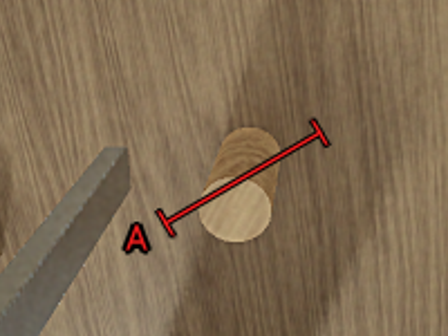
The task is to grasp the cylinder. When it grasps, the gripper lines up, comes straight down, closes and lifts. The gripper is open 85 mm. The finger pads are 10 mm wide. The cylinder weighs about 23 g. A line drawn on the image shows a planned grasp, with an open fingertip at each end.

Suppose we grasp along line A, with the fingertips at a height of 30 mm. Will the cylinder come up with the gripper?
Yes
